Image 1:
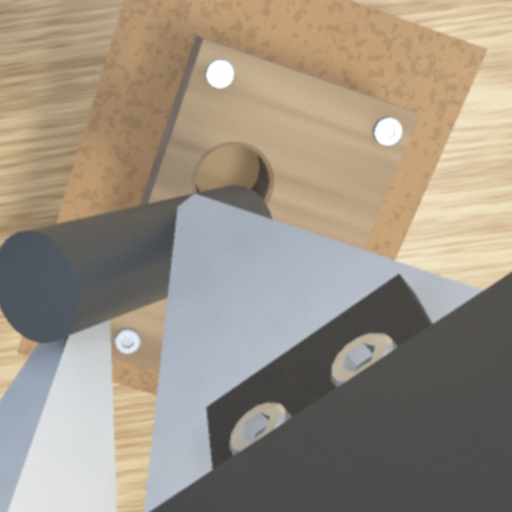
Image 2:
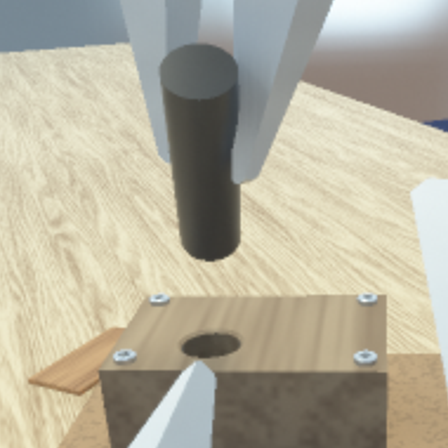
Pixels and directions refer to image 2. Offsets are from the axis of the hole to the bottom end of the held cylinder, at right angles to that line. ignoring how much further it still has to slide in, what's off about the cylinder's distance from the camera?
it's too close
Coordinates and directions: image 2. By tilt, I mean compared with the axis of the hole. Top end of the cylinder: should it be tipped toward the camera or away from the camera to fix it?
away
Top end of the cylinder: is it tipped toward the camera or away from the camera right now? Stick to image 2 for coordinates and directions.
toward
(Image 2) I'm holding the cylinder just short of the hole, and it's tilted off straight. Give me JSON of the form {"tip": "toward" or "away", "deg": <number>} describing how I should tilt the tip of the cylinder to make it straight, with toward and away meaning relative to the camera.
{"tip": "toward", "deg": 35}
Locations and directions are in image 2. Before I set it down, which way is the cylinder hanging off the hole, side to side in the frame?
Right
